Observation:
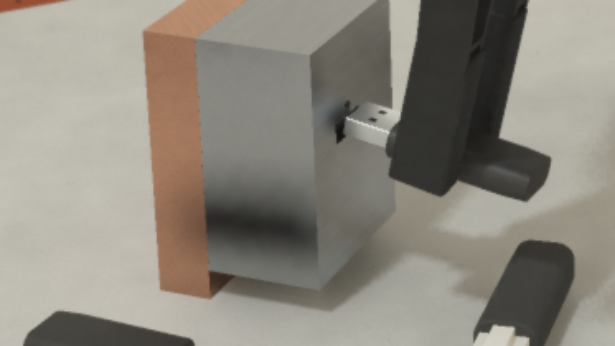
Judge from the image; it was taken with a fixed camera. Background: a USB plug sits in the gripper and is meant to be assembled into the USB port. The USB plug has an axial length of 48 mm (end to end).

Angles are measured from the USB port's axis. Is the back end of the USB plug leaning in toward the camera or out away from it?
away

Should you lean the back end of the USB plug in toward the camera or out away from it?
toward

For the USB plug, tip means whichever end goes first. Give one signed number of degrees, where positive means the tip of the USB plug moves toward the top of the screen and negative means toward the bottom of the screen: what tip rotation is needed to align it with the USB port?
-9

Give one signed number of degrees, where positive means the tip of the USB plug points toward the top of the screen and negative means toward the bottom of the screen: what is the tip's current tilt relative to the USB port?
9

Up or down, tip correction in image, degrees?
Down 9°

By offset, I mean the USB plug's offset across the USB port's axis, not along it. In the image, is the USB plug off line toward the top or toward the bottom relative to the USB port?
Toward the top

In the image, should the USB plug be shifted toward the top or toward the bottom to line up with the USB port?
Toward the bottom

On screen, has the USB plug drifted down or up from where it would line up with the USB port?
Up
